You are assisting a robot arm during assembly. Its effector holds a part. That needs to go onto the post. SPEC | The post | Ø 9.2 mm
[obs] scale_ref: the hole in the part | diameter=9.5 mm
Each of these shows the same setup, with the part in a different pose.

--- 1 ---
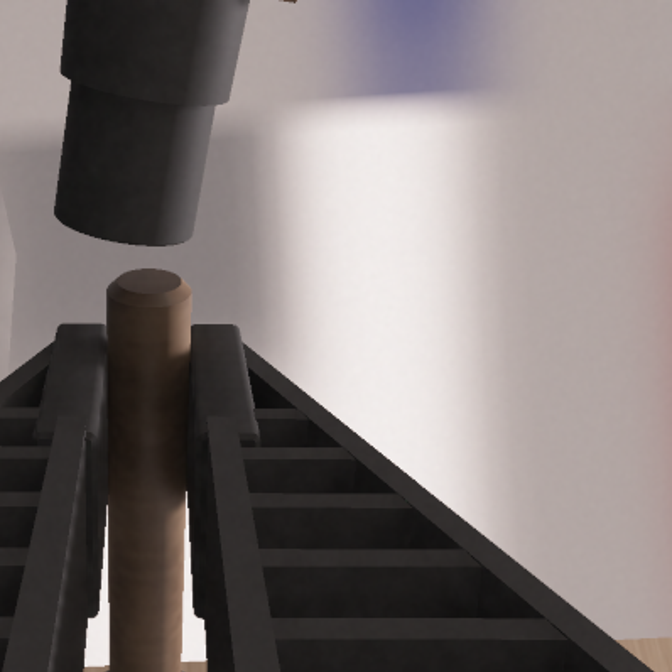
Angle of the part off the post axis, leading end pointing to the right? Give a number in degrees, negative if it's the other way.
-8
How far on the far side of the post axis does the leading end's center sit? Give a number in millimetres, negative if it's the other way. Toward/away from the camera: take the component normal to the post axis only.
0
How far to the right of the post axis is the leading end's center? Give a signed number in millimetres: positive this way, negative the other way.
-3
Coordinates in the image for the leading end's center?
(123, 225)
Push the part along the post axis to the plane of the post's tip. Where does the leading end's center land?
(123, 280)

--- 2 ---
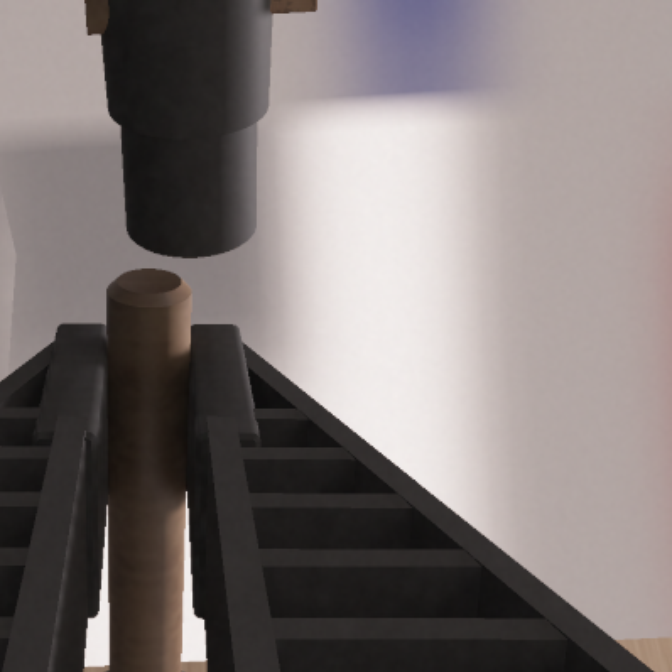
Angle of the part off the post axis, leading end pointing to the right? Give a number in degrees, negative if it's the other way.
+3
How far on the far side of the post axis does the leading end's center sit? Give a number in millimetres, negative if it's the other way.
+11
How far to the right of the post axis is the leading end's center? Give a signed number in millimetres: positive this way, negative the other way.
+5
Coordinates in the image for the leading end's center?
(191, 227)
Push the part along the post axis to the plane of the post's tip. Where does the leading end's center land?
(191, 245)

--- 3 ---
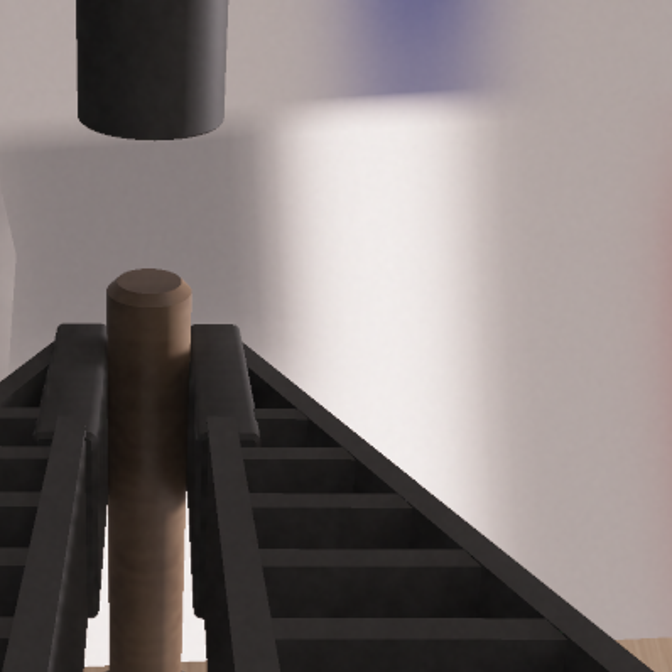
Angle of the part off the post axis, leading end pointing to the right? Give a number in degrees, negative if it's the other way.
0
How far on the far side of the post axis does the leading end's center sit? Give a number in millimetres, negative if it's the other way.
0
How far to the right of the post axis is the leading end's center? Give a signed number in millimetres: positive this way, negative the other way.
0
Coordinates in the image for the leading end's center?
(151, 119)
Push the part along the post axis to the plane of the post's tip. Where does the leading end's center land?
(149, 280)

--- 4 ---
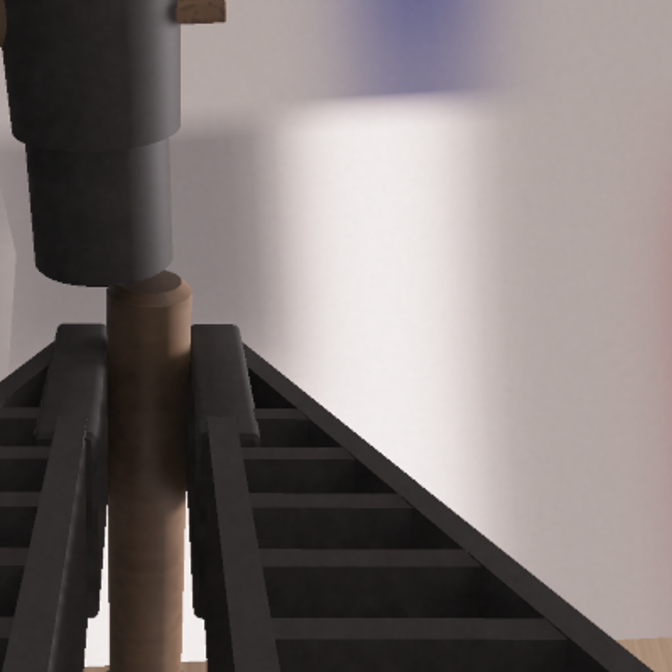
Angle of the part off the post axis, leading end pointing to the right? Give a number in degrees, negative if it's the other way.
+3
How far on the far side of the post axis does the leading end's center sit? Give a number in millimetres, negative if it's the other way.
+1
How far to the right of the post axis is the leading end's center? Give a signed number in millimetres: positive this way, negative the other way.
-5
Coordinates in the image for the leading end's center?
(104, 261)
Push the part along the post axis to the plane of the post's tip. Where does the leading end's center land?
(104, 277)

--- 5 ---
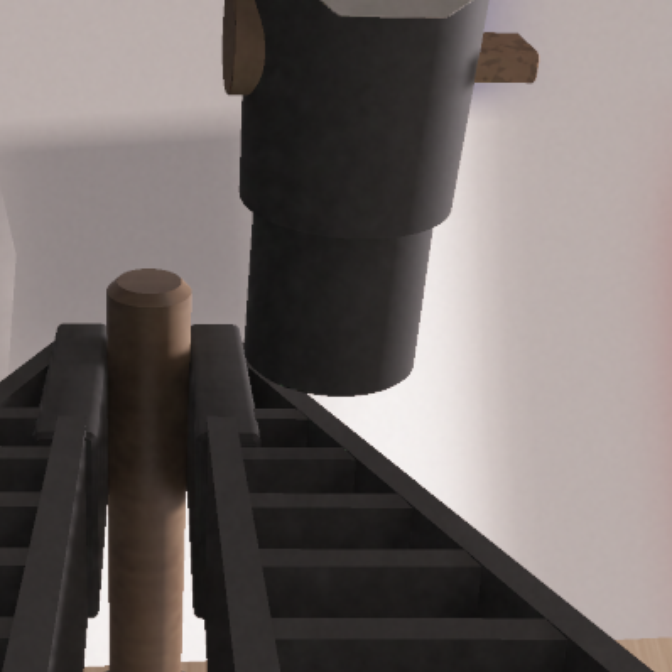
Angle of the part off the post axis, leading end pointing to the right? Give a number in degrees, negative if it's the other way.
-1
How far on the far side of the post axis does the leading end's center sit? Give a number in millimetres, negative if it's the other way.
-29
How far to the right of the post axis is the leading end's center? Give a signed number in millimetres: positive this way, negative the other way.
+18
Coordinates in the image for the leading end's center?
(328, 357)
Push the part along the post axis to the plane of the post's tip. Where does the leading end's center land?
(323, 413)

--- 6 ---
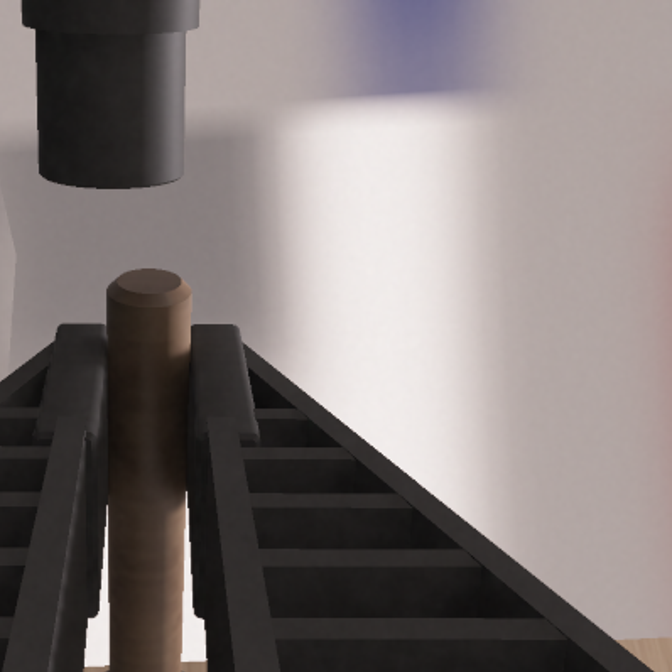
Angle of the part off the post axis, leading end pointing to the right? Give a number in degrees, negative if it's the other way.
0
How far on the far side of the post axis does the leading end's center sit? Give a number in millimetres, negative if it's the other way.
-2
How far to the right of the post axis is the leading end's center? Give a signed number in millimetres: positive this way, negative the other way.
-4
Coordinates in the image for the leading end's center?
(111, 174)
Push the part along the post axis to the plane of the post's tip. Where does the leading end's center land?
(112, 286)

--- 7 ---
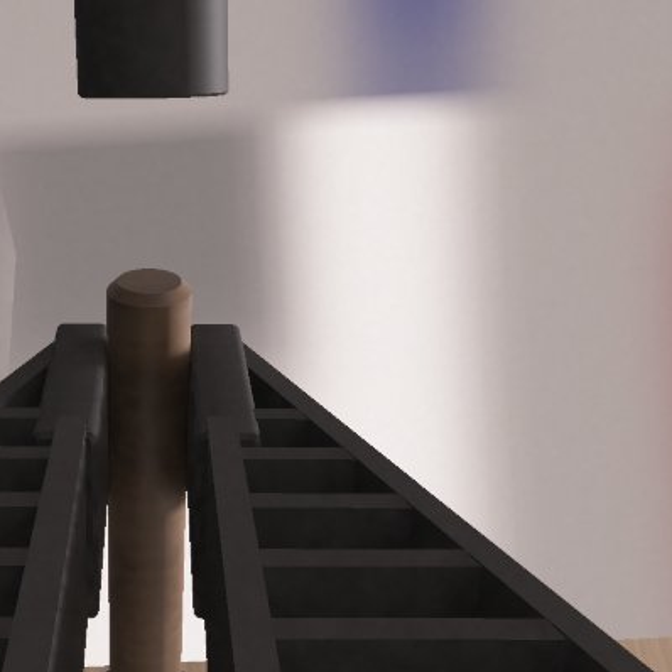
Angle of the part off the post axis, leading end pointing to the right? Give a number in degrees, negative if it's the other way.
+2
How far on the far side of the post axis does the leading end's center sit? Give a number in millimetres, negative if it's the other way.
-3
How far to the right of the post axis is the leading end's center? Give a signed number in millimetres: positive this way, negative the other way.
0
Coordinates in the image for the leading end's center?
(153, 95)
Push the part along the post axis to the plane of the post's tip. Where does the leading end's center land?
(151, 291)

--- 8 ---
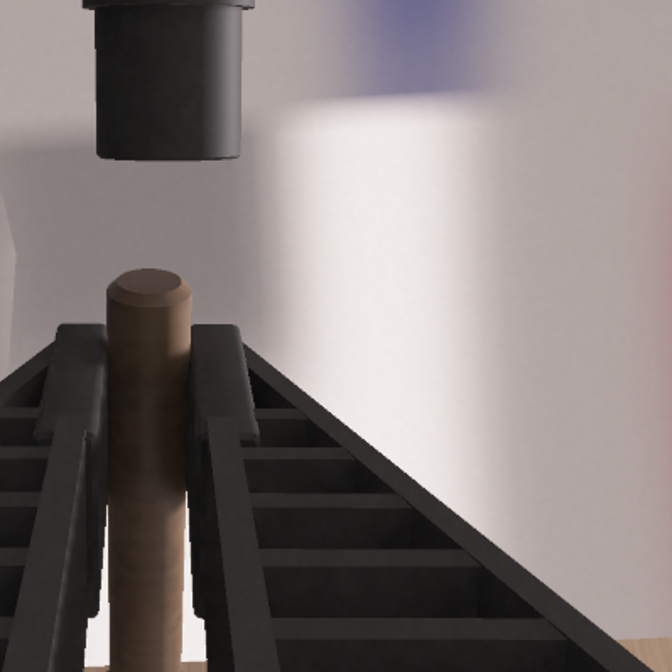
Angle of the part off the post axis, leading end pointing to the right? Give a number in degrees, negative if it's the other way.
+1
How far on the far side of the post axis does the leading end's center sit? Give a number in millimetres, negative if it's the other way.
0
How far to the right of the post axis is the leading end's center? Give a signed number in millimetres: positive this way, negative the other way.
+2
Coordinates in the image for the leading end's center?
(168, 157)
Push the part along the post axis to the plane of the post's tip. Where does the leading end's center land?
(166, 280)
